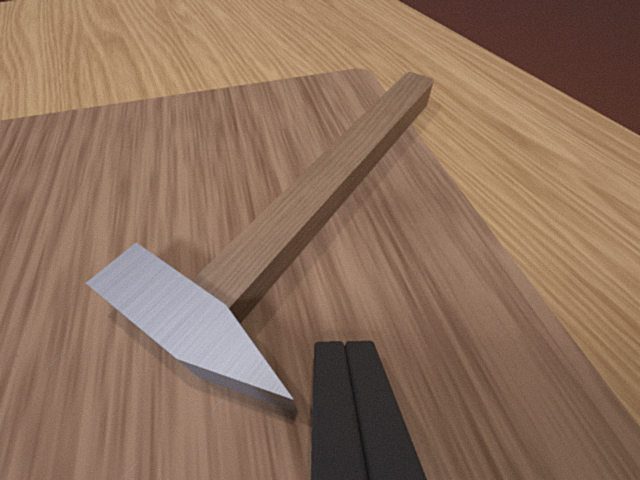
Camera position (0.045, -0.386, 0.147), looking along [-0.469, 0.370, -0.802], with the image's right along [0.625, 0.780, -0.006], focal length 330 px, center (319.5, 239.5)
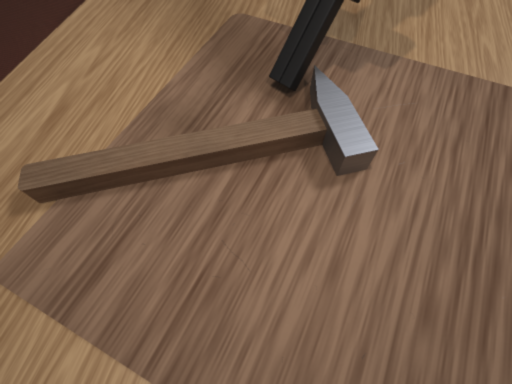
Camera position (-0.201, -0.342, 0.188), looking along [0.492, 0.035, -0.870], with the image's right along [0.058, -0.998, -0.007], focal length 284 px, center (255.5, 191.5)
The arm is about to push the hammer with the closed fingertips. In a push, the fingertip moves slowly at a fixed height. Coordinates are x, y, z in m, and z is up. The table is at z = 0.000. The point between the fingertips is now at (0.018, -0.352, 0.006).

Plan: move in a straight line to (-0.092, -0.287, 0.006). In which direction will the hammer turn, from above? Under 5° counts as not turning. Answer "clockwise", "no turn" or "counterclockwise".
counterclockwise

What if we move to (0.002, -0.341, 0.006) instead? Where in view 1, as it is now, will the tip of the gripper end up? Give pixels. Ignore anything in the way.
(339, 315)

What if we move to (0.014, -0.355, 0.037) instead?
(334, 327)

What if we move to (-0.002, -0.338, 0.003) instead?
(338, 308)

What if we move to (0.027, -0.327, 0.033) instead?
(417, 312)
